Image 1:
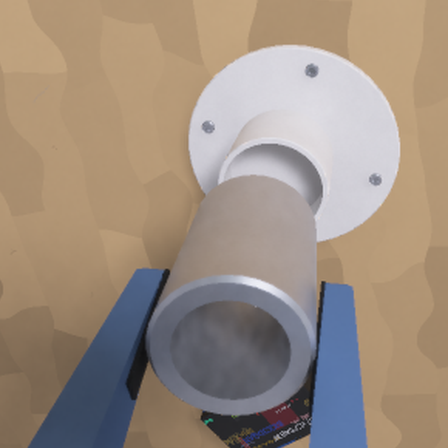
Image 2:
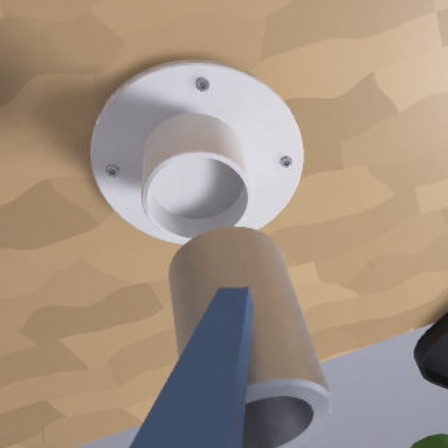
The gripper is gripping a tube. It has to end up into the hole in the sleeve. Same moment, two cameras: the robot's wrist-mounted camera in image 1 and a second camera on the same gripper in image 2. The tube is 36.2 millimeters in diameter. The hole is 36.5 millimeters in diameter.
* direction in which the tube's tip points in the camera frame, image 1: [-0.01, -0.36, 0.93]
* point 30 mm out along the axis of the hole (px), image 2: (203, 250)
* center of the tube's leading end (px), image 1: (255, 231)
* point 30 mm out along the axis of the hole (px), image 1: (259, 231)
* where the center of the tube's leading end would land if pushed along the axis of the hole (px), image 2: (218, 197)

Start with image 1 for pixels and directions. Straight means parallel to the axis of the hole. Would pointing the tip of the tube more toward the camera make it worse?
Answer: No

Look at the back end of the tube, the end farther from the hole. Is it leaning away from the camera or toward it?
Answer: Toward it
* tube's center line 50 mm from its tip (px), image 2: (259, 406)
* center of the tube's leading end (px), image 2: (227, 270)

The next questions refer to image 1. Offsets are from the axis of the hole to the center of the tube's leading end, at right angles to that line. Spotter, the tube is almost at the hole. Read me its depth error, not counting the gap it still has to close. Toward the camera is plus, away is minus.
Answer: +7.0 mm

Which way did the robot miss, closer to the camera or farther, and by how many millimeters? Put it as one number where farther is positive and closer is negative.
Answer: -7.0 mm
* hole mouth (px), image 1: (272, 189)
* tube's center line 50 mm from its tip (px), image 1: (234, 335)
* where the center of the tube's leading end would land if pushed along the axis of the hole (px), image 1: (275, 172)
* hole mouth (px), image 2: (198, 200)
